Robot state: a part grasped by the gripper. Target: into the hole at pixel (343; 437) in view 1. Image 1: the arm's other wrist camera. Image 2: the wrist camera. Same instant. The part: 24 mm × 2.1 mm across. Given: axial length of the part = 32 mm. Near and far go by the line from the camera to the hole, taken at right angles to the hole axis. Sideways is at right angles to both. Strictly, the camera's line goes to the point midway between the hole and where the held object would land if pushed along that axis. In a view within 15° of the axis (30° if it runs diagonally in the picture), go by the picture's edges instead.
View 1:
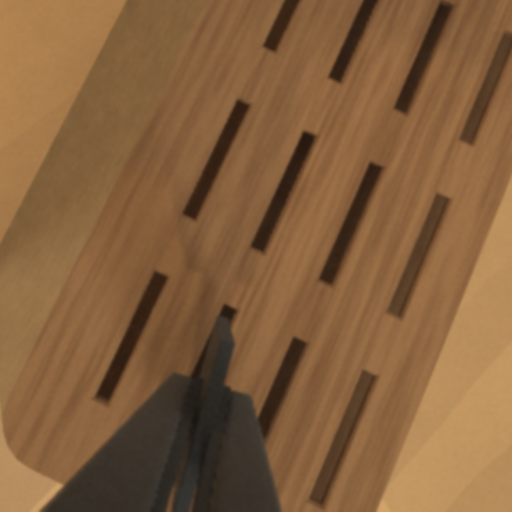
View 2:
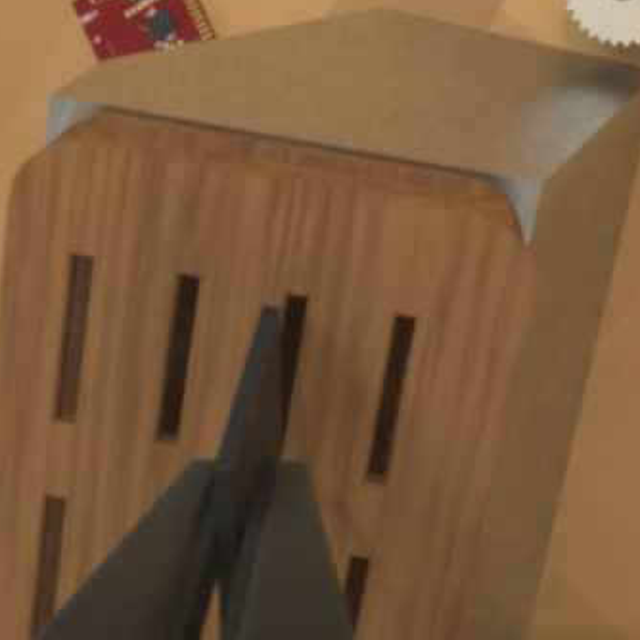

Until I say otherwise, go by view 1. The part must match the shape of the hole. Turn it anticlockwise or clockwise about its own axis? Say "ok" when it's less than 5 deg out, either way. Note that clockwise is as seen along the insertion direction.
Clockwise

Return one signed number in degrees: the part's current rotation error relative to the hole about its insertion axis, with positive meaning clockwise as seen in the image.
-9

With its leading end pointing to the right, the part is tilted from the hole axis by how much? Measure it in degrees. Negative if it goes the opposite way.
-1

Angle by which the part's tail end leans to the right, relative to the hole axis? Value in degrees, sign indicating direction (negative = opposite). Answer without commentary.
1

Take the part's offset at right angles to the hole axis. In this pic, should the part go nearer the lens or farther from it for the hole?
Farther

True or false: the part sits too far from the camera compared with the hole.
False

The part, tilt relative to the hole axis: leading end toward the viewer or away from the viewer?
Away

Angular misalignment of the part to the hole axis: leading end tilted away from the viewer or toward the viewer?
Away

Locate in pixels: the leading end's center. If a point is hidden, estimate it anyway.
x=203, y=384

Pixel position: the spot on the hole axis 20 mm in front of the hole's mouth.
x=365, y=477

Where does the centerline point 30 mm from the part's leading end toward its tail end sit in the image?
x=203, y=428

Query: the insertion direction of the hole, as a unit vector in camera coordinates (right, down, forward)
[-0.06, 0.15, 0.99]

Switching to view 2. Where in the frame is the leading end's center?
x=273, y=391

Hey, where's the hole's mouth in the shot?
x=73, y=342

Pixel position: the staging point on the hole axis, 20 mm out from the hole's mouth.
x=15, y=425

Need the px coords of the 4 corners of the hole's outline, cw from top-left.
x=72, y=255, x=93, y=259, x=74, y=427, x=54, y=423

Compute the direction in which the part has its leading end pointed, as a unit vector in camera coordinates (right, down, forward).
[0.09, -0.24, 0.97]

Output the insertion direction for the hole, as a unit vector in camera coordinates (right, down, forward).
[0.09, -0.20, 0.98]

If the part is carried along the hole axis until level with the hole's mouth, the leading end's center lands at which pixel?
x=277, y=373

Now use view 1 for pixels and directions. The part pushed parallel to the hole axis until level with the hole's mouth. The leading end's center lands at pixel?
x=203, y=378
